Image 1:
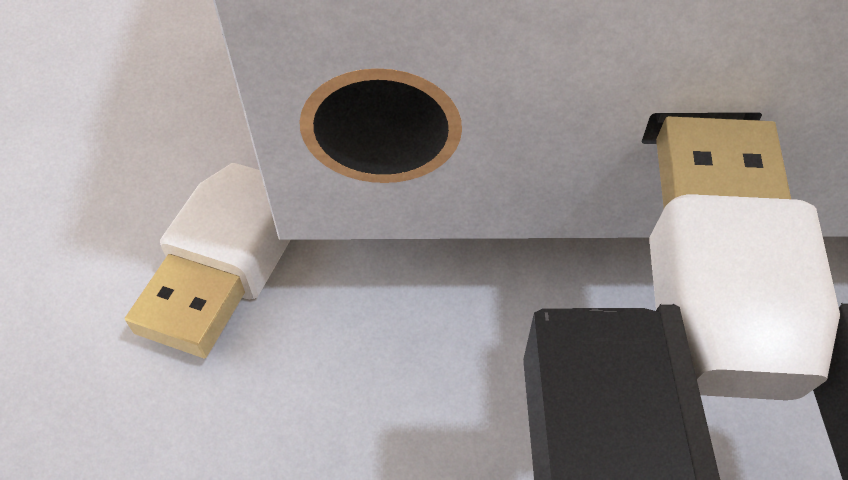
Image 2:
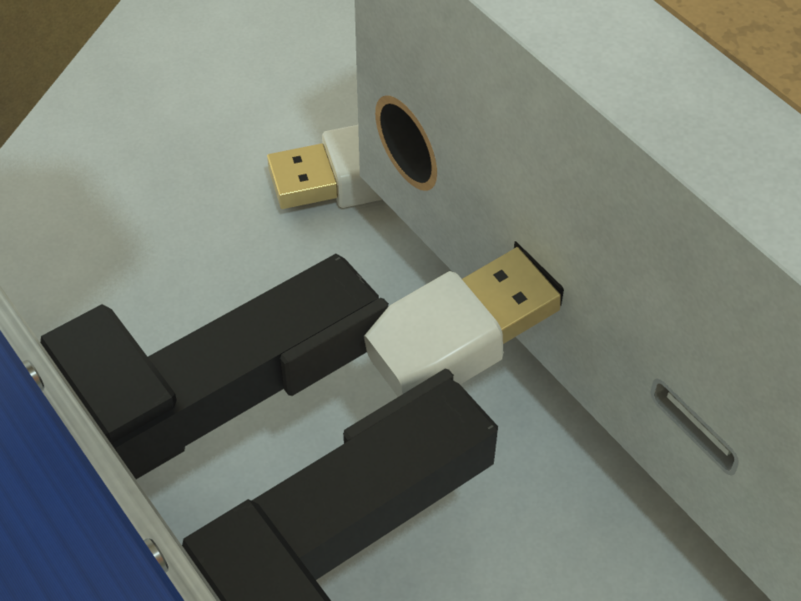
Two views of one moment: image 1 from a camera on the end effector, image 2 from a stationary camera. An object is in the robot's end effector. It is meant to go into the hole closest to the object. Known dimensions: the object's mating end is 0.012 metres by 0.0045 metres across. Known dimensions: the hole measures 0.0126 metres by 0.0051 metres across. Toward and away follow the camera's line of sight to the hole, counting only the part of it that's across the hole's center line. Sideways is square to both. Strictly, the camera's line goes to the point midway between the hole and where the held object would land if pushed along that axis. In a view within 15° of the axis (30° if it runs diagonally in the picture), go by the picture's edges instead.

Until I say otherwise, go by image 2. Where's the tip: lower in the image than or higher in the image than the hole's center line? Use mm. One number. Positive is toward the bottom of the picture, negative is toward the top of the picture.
+0.7
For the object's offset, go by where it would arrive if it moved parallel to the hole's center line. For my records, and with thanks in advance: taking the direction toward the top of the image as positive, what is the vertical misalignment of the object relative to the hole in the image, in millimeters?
-0.7 mm
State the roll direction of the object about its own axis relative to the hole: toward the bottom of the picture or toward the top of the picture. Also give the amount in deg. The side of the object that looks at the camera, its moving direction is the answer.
0°
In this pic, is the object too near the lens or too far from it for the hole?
Too near
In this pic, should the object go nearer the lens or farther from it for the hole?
Farther
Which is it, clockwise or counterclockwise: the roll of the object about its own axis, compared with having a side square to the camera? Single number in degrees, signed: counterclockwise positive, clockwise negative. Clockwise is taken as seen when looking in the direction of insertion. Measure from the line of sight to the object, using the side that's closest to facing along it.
+30
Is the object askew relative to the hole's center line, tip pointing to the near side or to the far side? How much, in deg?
7° to the near side
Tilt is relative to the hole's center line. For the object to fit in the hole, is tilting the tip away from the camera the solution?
Yes
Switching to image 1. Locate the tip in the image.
(714, 129)
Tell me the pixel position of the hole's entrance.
(700, 128)
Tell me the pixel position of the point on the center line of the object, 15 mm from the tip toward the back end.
(732, 245)
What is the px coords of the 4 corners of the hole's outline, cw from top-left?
(650, 113), (763, 112), (747, 143), (640, 144)
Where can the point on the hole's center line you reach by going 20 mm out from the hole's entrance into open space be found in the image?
(745, 275)
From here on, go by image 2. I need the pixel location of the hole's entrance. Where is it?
(537, 273)
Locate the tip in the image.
(539, 277)
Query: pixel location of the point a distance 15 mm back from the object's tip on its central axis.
(462, 322)
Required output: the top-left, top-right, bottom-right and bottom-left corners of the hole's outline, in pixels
(514, 239), (564, 288), (561, 307), (512, 259)
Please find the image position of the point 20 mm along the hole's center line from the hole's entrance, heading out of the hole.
(440, 331)
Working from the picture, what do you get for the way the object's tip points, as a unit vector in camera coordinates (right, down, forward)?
[0.84, -0.49, 0.24]
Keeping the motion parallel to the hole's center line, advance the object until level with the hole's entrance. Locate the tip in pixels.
(542, 275)
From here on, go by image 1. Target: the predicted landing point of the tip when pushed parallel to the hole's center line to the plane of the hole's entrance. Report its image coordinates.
(712, 124)
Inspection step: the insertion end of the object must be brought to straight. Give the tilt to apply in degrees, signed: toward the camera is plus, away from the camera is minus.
-4°
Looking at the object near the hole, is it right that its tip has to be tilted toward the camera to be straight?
No
